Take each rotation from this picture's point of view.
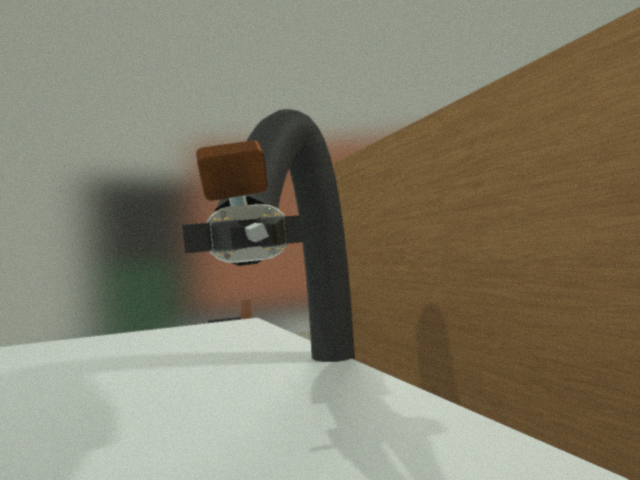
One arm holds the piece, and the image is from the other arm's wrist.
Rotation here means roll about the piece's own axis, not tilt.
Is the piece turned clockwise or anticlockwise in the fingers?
Anticlockwise
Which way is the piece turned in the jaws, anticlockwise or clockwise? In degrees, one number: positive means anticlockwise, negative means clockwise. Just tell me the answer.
19
